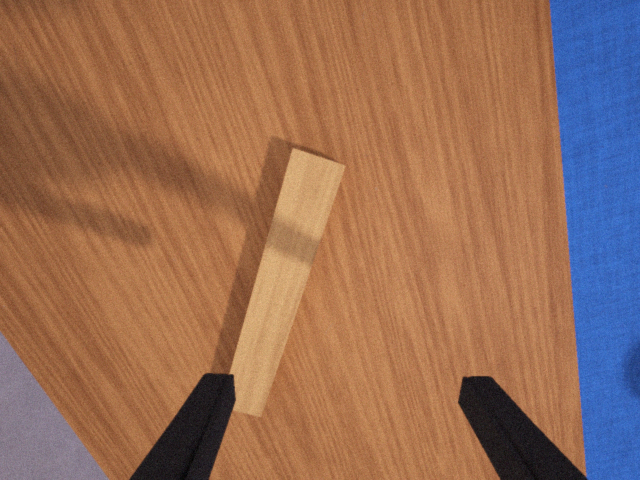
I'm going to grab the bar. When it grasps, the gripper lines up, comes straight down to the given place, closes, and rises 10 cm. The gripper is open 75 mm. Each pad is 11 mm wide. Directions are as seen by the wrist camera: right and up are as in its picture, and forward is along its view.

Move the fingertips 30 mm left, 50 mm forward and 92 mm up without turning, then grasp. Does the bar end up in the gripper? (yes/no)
yes

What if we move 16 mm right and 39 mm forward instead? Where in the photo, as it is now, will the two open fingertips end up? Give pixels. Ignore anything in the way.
(294, 344) and (454, 346)

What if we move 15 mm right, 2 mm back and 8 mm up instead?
(278, 364) and (507, 367)

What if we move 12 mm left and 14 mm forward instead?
(215, 367) and (411, 370)

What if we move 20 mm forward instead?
(249, 362) and (436, 364)
